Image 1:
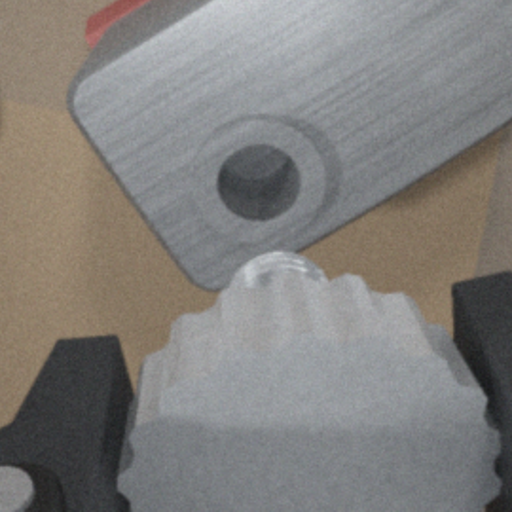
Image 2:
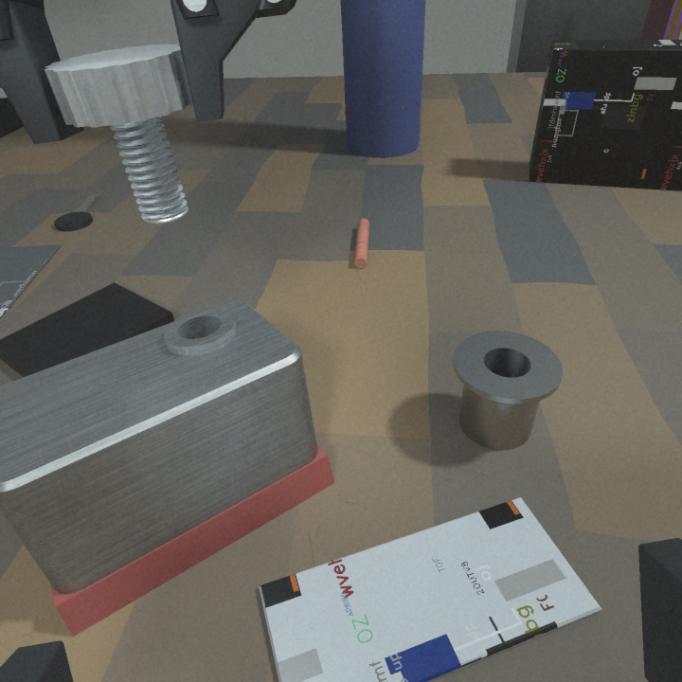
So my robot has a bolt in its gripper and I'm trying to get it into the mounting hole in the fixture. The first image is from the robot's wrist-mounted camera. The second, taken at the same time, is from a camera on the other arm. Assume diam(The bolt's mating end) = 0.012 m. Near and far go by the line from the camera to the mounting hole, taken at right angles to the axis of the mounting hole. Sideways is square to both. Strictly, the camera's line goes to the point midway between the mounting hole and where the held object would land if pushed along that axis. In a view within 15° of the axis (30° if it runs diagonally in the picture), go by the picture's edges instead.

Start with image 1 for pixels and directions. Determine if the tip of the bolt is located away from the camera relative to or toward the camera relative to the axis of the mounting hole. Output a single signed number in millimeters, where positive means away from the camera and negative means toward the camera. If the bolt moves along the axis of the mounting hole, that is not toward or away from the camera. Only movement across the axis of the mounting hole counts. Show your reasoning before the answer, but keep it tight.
Image 1: tip at x=278, y=297, mounting hole at x=259, y=183
Image 2: tip at x=166, y=214, mounting hole at x=199, y=327
Let g be the gap along the axis, d the offset away from image 1's camera, and s the offset to the right in image 1
s ≈ 0.4 mm
In image 1 it looks 13.2 mm out along the axis: 0.37 g + 0.93 d = 13.2
In image 2 it looks 29.4 mm out along the axis: 0.88 g + 0.47 d + 0.09 s = 29.4
Solving: g = 32.7 mm, d = 1.2 mm
Answer: 1.2
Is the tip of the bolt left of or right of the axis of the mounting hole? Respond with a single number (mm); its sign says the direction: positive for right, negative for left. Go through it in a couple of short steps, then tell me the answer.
Tip at x=278, y=297, mounting hole at x=259, y=183
Gap along the axis ≈ 32.9 mm
Pushed straight in, it lands at x=262, y=189
Its miss has a component of 2.9 px right
Scale that way ≈ 6.74 px/mm
Offset = 2.9 / 6.74 = 0.4 mm
Answer: 0.4
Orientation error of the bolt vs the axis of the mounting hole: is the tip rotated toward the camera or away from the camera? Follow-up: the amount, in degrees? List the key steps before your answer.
If it were straight, the bolt would be seen about 30° from end-on
It's seen about 26° from end-on
Its back end leans 30 - 26 = 4° toward the camera, so its tip points away from the camera
Answer: 4° away
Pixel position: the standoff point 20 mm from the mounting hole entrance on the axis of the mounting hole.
x=267, y=241
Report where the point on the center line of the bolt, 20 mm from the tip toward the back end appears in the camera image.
x=295, y=389
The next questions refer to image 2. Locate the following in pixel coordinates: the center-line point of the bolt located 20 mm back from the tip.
x=139, y=132
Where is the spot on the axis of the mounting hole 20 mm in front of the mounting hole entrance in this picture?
x=181, y=262
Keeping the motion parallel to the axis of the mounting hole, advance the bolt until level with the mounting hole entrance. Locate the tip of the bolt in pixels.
x=198, y=325
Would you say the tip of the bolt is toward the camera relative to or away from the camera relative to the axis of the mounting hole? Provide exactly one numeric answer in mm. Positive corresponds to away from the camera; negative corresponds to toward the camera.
1.0
